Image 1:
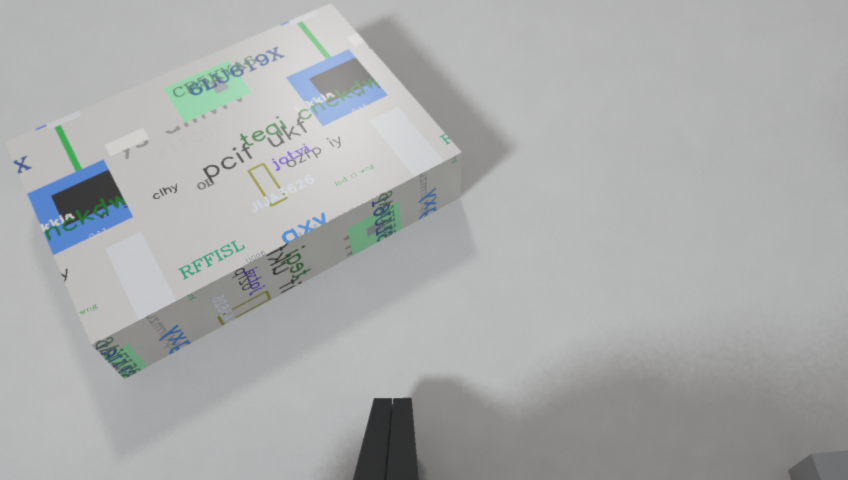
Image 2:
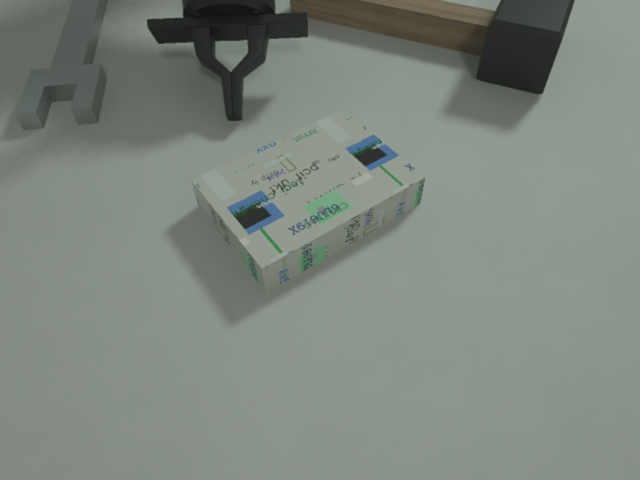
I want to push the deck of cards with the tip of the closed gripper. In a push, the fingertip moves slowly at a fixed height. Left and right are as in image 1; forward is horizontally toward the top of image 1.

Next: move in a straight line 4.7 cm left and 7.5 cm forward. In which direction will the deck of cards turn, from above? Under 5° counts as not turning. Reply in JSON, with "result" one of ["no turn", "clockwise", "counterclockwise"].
{"result": "no turn"}

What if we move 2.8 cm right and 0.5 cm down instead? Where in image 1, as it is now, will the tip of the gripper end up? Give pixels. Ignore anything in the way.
[517, 429]
